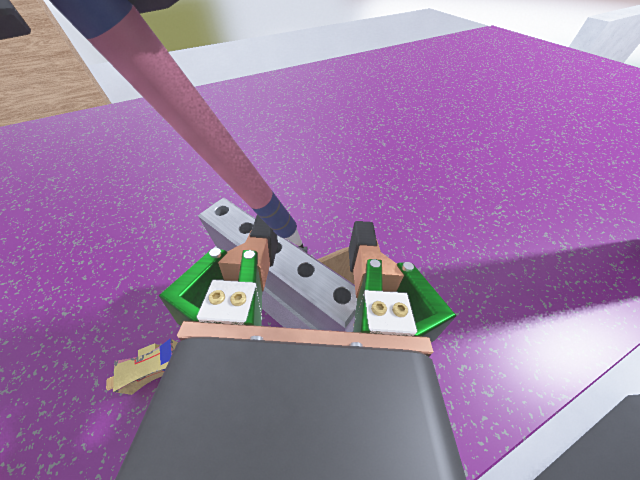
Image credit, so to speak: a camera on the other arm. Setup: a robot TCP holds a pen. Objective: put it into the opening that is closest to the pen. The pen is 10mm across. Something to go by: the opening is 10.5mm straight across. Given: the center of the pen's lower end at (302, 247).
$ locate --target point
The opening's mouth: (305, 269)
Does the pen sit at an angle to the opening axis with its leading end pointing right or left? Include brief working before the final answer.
Leading end at (302, 247)
50 mm back along its center line: (255, 191)
If it were straight, that would be at (293, 168)
The difference has a component of 40.4 px left
At about 2.82 px/mm, that's 40.4 / 2.82 = 14.3 mm
Its upper end leans asin(14.3 / 50) = 17° that way, so its leading end points right
=> right
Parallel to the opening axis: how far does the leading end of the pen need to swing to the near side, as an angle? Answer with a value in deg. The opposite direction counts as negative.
+9
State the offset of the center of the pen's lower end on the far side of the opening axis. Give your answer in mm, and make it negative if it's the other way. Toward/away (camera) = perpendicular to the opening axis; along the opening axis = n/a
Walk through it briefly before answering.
Leading end at (302, 247), opening at (305, 269)
Gap along the axis ≈ 29.9 mm
Pushed straight in, it lands at (306, 275)
Its miss has a component of 5.4 px to the near side
Scale that way ≈ 1.39 px/mm
Offset = 5.4 / 1.39 = 3.9 mm
=> -3.9
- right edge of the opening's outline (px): (314, 268)
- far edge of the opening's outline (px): (305, 262)
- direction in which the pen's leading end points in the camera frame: [0.28, 0.41, 0.87]
